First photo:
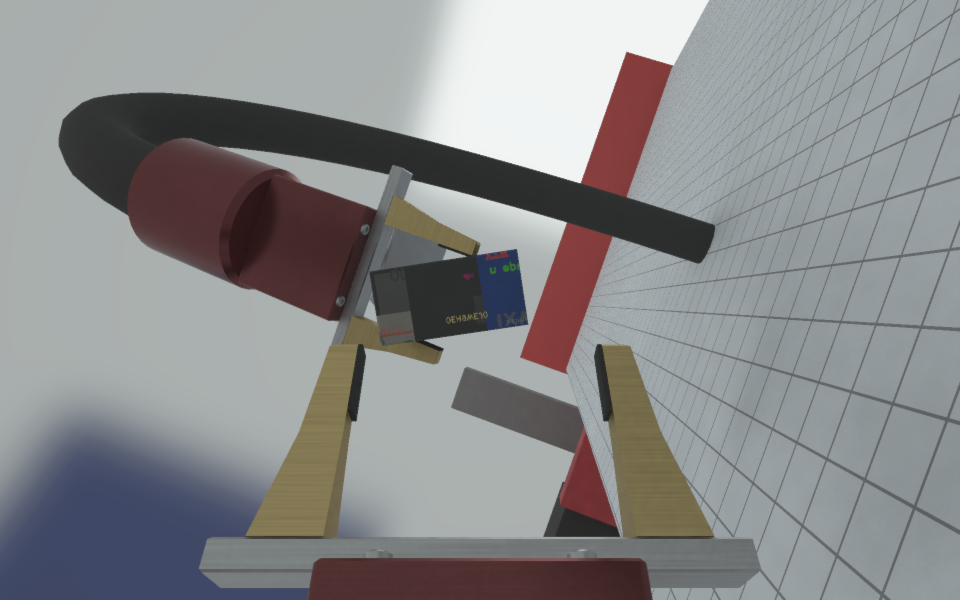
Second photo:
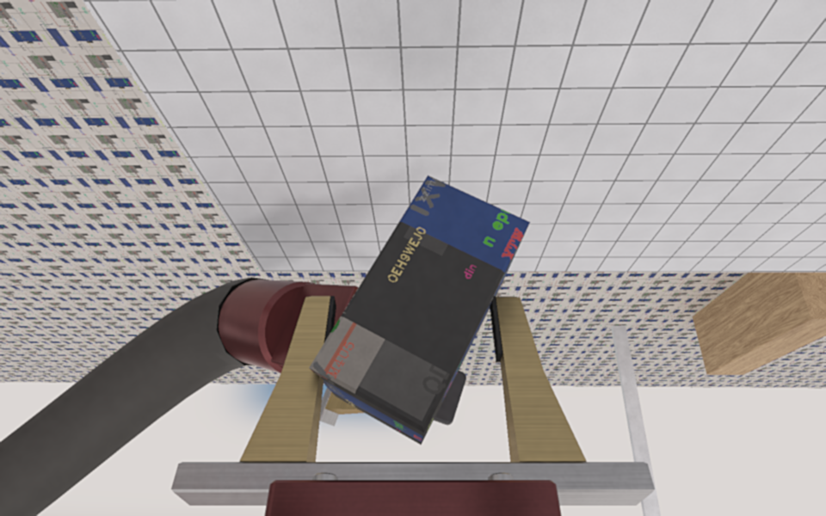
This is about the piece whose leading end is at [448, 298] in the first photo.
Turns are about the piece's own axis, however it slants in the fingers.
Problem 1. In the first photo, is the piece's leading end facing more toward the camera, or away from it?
toward
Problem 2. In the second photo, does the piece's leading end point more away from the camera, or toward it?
away
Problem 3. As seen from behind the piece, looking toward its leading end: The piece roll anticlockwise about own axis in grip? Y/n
no
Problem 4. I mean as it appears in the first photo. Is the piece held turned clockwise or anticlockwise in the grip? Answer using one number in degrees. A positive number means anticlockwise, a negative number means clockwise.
28.3
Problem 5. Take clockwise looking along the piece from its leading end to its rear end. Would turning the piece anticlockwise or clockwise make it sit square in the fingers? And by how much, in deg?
clockwise, 28.3°
